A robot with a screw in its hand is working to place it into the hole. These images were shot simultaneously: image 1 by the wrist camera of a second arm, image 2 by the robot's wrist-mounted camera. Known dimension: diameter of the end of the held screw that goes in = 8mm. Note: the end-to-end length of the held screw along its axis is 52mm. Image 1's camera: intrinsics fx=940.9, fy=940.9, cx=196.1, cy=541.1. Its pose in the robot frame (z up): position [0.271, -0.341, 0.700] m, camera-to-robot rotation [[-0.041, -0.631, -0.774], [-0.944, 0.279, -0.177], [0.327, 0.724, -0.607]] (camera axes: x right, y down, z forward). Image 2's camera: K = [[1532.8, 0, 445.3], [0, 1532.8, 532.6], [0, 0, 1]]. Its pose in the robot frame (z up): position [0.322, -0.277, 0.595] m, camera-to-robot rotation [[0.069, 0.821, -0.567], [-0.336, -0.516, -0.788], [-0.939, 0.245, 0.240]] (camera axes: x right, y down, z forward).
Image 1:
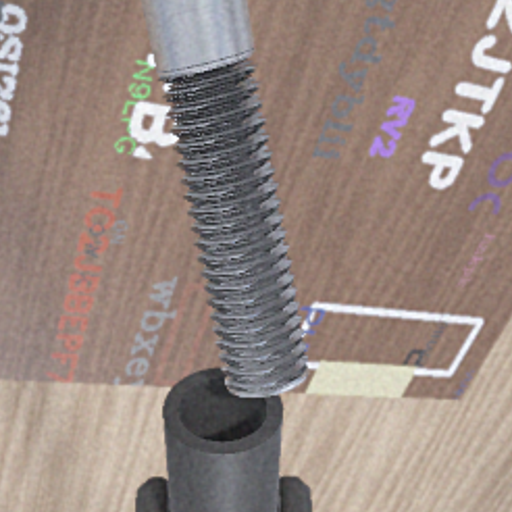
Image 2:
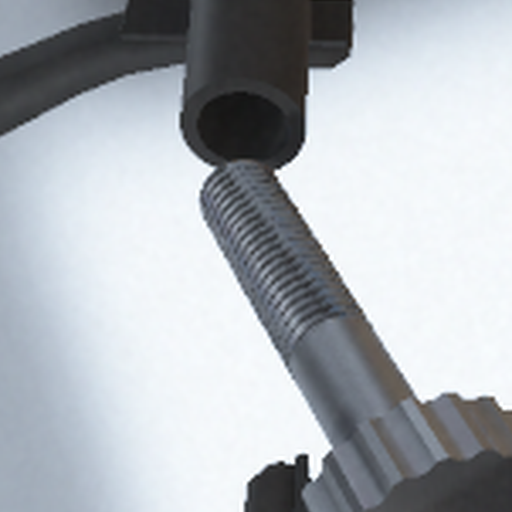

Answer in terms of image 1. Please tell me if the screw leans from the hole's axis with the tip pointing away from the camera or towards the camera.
towards

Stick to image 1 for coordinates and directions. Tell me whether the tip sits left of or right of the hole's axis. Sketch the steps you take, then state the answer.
Tip at x=268, y=380, hole at x=222, y=409
Gap along the axis ≈ 4.3 mm
Pushed straight in, it lands at x=266, y=413
Its miss has a component of 43.8 px right
Scale that way ≈ 10.51 px/mm
Offset = 43.8 / 10.51 = 4.2 mm
=> right

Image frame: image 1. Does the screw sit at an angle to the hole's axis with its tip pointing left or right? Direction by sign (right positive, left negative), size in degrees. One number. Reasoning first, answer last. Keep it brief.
Tip at x=268, y=380
30 mm back along its center line: x=196, y=13
If it were straight, that would be at x=283, y=45
The difference has a component of 89.4 px left
At about 14.2 px/mm, that's 89.4 / 14.2 = 6.3 mm
Its rear end leans asin(6.3 / 30) = 12° that way, so its tip points right
=> 12

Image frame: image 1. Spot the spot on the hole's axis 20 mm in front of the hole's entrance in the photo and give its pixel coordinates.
x=221, y=227

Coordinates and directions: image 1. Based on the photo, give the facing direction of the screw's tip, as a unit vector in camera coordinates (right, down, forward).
[0.22, 0.83, 0.51]

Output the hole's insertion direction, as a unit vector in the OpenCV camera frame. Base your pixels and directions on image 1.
[0.03, 0.60, 0.80]

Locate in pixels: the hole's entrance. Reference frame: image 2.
x=243, y=128

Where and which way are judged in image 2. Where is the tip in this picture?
x=238, y=195

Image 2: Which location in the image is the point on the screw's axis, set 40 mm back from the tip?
x=395, y=456

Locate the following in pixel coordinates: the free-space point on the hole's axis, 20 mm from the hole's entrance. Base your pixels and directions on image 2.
x=232, y=290

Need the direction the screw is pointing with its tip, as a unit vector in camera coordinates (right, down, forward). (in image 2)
[-0.39, -0.64, 0.66]

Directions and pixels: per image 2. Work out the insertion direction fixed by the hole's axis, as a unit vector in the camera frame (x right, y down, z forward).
[-0.03, -0.83, 0.56]

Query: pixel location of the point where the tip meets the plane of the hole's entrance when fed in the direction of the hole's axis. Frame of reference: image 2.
x=240, y=162
